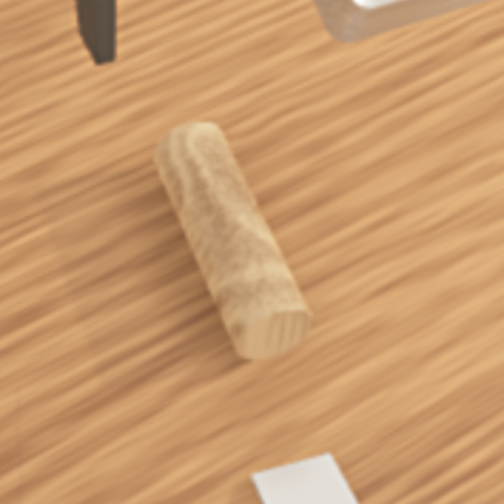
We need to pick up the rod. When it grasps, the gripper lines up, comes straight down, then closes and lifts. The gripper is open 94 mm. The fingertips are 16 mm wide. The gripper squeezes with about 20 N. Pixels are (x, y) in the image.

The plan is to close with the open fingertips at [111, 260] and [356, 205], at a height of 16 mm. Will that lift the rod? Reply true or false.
true
